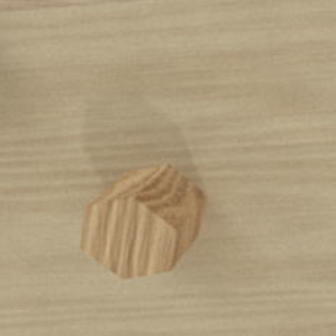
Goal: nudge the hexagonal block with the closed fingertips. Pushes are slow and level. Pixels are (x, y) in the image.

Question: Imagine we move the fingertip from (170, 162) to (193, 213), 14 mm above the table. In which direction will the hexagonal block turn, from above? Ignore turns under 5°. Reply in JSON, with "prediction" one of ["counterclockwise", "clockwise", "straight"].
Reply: {"prediction": "clockwise"}
